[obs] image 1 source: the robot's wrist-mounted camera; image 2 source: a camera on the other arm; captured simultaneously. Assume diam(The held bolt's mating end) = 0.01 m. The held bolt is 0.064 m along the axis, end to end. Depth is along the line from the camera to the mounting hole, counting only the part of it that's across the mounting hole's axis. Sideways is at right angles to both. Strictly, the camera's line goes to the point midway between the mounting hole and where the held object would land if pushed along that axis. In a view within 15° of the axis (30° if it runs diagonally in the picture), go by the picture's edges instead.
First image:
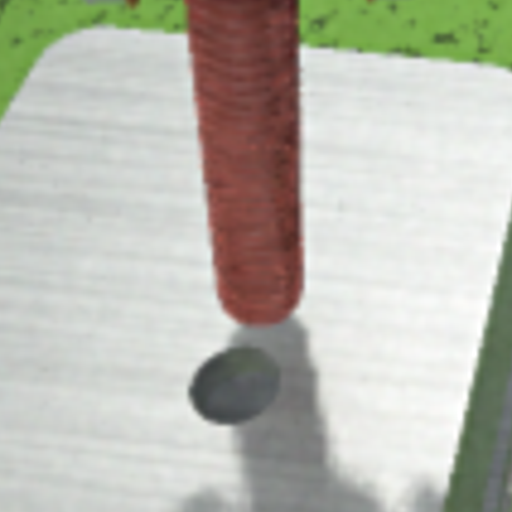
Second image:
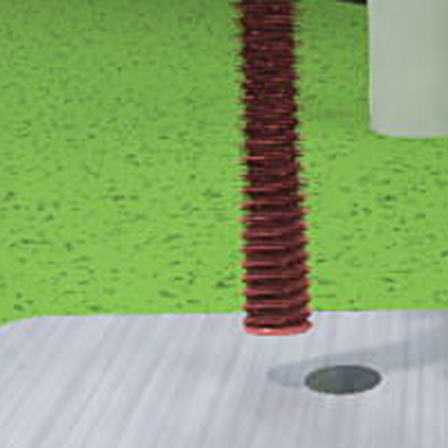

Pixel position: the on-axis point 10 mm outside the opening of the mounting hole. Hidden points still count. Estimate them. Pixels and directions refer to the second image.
x=340, y=310
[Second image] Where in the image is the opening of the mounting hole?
x=342, y=379
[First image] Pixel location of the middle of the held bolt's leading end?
x=260, y=293
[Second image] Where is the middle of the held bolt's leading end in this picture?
x=277, y=330
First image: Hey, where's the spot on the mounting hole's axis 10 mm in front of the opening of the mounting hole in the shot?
x=214, y=339
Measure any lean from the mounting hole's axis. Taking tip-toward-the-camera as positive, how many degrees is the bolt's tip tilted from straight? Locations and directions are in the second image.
10 degrees
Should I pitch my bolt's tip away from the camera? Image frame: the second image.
Yes.
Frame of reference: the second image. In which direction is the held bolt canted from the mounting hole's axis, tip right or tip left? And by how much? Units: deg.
Left, 1 deg
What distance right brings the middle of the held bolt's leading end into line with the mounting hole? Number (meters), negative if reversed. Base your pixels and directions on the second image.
0.0086
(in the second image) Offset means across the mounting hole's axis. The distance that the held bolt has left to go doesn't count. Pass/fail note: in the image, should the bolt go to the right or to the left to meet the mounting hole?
To the right
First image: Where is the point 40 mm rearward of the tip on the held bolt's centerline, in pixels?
x=246, y=62
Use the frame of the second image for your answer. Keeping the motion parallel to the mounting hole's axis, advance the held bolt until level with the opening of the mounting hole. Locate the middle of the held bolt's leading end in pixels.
x=280, y=375
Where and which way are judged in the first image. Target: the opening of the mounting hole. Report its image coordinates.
x=235, y=384
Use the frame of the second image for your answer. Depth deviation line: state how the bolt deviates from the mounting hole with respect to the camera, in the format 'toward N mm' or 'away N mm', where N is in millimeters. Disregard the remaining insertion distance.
away 2.6 mm
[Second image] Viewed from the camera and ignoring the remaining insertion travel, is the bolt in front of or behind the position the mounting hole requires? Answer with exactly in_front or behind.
behind
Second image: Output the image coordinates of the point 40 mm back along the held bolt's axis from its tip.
x=267, y=22
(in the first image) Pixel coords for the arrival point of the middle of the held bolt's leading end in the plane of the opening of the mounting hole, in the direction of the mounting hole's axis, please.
x=272, y=323
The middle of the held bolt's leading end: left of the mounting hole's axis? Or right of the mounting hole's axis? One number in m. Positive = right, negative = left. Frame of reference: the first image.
0.0065
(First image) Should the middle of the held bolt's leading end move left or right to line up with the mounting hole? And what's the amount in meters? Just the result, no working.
Left, 0.0065 m
